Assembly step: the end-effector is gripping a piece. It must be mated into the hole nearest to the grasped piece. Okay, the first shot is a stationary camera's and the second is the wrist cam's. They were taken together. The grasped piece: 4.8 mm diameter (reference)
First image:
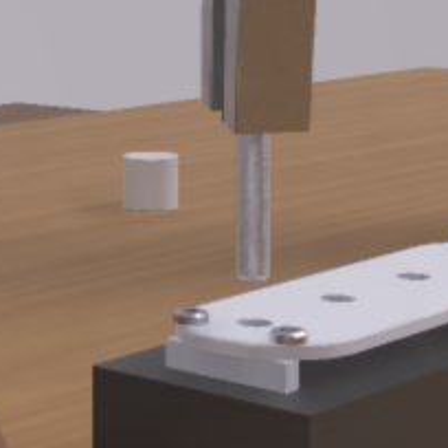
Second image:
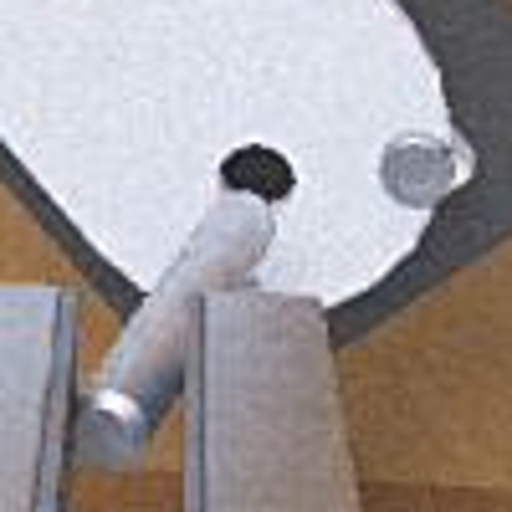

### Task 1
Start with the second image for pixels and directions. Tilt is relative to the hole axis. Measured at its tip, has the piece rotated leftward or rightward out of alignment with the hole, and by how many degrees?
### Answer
Rightward, 8°
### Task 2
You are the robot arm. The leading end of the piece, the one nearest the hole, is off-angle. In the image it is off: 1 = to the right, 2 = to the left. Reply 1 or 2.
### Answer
1
